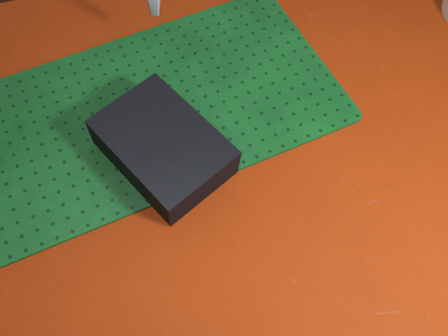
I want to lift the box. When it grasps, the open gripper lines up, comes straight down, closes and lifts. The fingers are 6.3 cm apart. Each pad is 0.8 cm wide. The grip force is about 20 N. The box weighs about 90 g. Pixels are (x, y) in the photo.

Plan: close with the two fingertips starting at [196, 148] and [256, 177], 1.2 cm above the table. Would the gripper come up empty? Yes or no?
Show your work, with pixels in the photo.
Way in: a finger hits the box at [193, 136].
Answer: Yes
